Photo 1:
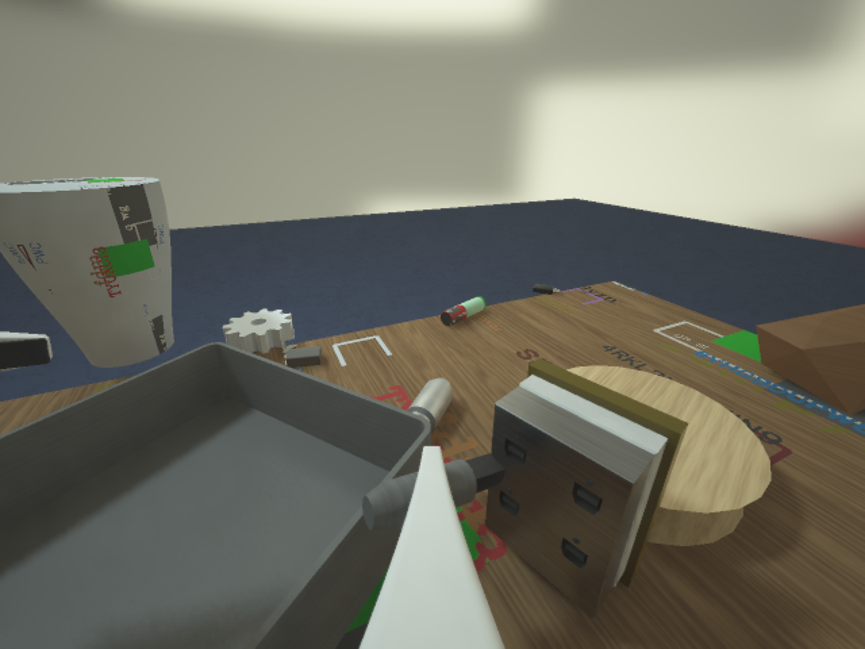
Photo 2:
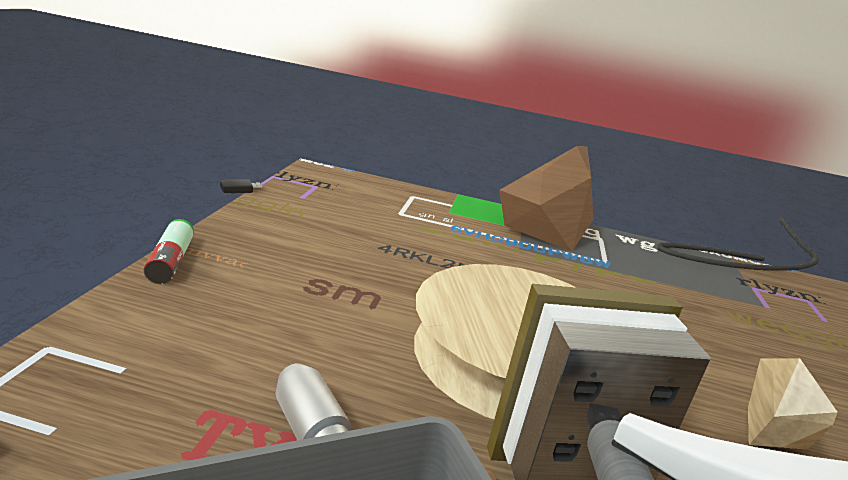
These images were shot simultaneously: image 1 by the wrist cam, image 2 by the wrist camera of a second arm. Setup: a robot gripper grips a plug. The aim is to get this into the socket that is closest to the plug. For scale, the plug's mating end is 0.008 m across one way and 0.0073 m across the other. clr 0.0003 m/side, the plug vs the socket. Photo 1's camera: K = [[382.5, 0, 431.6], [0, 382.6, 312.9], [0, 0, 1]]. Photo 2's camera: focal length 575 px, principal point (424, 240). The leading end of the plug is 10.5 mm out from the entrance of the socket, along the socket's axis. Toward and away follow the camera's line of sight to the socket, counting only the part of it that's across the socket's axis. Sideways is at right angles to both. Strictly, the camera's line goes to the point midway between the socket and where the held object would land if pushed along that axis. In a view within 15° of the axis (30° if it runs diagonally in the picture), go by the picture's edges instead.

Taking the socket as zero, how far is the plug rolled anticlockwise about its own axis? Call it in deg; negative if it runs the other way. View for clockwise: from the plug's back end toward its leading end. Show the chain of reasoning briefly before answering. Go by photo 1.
Across its leading end, its midline runs from (488, 462) to (503, 478)
Matched to the socket, that would run from (488, 462) to (503, 478)
So it's rolled about 0°
=> 0
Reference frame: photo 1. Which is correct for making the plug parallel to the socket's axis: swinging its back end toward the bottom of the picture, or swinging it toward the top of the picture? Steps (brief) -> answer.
Leading end at (495, 470)
30 mm back along its center line: (414, 497)
If it were straight, that would be at (428, 528)
The difference has a component of 33.0 px toward the top of the picture
At about 3.85 px/mm, that's 33.0 / 3.85 = 8.6 mm
Its back end leans asin(8.6 / 30) = 17° that way, so its leading end points toward the bottom of the picture
=> Down
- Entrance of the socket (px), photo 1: (514, 453)
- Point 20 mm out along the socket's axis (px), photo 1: (476, 486)
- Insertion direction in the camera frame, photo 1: [0.73, -0.28, 0.63]
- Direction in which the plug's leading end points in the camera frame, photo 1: [0.85, -0.04, 0.52]
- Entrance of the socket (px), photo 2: (587, 391)
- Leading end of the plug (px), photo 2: (600, 416)
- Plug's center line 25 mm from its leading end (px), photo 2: (621, 469)
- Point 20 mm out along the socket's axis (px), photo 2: (613, 440)
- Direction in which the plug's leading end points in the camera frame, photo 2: [0.09, -0.23, 0.97]
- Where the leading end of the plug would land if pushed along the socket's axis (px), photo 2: (587, 392)
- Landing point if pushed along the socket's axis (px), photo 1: (514, 453)
